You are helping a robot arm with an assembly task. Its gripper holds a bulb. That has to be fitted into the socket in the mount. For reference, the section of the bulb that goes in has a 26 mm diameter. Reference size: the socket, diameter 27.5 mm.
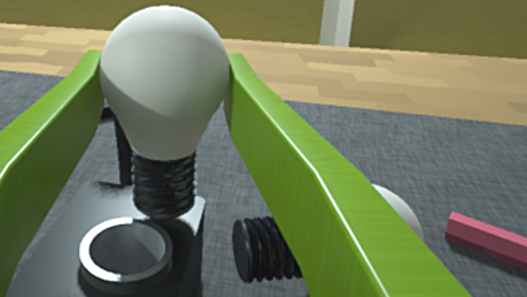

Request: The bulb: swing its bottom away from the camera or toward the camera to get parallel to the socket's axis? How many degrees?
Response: 0°
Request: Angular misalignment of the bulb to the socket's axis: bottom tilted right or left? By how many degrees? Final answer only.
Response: Right, 1°
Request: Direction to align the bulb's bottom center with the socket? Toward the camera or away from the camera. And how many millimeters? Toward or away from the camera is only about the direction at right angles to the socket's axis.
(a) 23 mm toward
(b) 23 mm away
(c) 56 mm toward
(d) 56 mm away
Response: a
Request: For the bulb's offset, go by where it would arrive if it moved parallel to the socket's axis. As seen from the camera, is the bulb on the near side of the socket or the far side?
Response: far
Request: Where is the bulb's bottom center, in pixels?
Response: (164, 200)
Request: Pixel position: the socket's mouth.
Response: (126, 247)
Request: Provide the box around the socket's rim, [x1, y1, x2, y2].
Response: [87, 222, 164, 275]
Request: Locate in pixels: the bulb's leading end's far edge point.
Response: (163, 184)
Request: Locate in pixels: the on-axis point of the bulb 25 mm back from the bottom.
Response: (164, 145)
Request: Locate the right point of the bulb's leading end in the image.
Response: (193, 200)
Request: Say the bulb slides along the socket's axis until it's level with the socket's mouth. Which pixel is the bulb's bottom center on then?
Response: (164, 206)
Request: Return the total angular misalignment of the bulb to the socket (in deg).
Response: 1°
